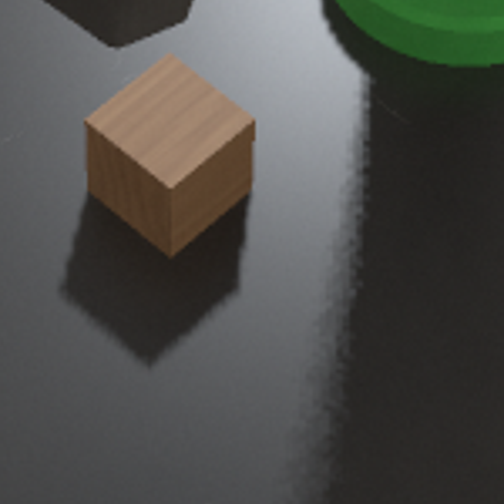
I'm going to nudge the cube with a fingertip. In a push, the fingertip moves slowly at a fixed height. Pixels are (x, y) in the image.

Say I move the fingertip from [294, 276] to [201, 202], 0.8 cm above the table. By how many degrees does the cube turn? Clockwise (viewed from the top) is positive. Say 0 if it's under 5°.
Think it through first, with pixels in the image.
In the image, it goes mostly left.
The center of mass is at [169, 155]. Projected to the push's height, it's at [169, 174].
The push's line passes through the center of mass.
Pushing left, through the center of mass, slides it with almost no turn.
Answer: 0
